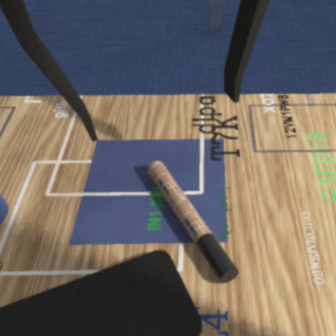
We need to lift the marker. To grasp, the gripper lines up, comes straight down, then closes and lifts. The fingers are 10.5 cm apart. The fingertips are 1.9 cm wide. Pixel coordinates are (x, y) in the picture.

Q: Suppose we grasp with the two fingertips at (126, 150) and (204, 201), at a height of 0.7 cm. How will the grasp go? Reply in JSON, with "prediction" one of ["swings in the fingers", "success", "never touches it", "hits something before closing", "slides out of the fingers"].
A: {"prediction": "slides out of the fingers"}
